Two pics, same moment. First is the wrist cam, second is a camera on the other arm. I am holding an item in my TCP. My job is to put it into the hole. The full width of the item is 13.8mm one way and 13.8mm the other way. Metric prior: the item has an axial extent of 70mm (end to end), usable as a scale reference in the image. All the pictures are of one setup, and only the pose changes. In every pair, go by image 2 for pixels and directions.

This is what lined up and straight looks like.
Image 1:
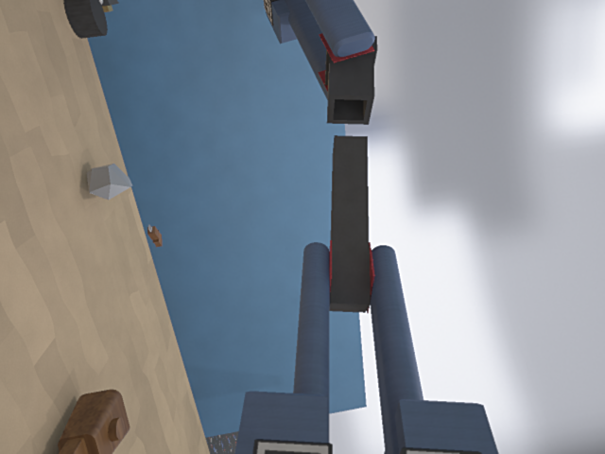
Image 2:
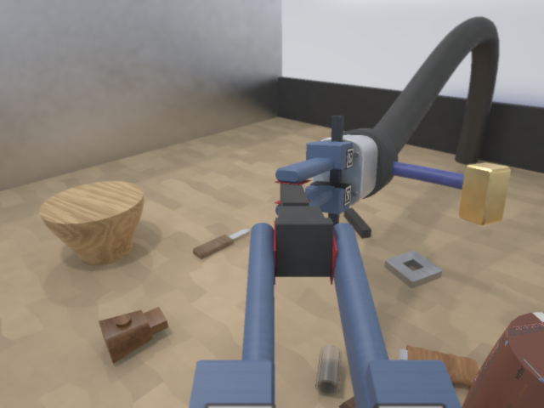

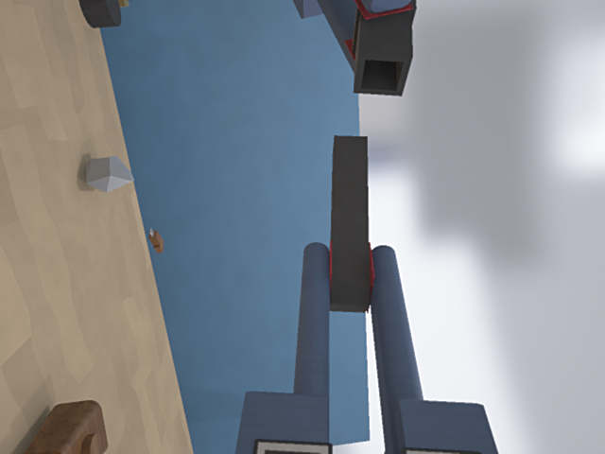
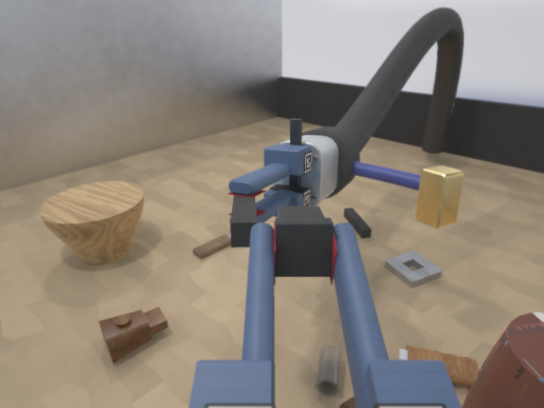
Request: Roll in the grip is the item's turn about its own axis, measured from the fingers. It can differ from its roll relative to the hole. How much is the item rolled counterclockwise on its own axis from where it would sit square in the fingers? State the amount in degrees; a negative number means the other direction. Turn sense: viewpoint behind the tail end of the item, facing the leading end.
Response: 0.0

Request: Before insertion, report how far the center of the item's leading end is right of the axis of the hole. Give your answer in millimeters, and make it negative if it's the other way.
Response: -27.2

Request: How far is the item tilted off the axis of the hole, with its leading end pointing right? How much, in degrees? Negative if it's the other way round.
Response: 3.7

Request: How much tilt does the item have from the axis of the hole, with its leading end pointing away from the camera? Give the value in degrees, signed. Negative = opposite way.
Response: 2.8
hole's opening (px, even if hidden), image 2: (298, 225)
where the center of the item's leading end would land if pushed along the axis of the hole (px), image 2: (242, 243)

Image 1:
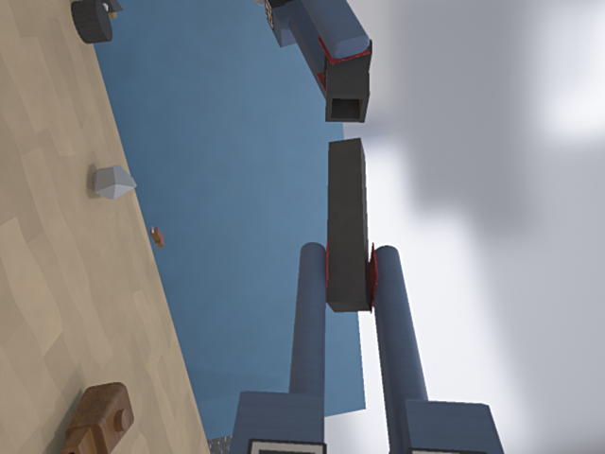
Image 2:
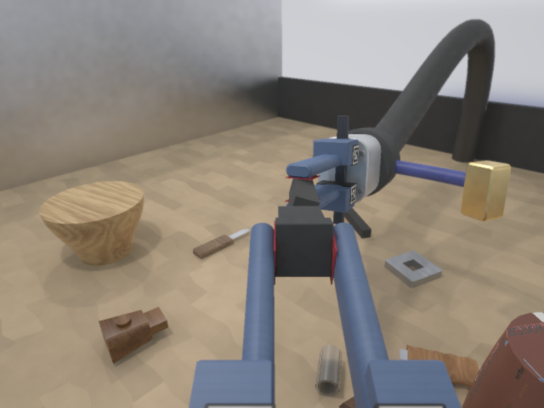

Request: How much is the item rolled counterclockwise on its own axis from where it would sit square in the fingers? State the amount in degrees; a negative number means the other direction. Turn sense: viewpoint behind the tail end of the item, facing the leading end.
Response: 15.1

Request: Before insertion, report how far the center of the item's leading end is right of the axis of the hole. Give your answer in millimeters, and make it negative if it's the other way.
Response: 5.0

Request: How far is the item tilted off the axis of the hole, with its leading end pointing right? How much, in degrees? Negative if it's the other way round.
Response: -2.7
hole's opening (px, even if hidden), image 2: (298, 225)
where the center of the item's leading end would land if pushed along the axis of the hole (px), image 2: (308, 225)
